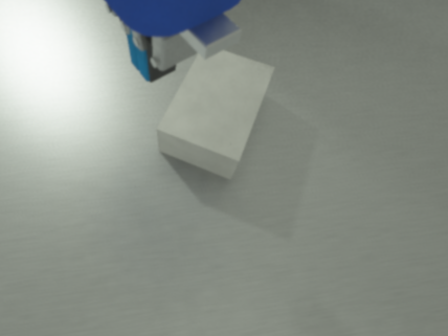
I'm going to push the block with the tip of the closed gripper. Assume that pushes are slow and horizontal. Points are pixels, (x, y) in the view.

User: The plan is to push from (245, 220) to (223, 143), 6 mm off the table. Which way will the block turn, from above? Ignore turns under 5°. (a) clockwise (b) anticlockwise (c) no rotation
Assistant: c
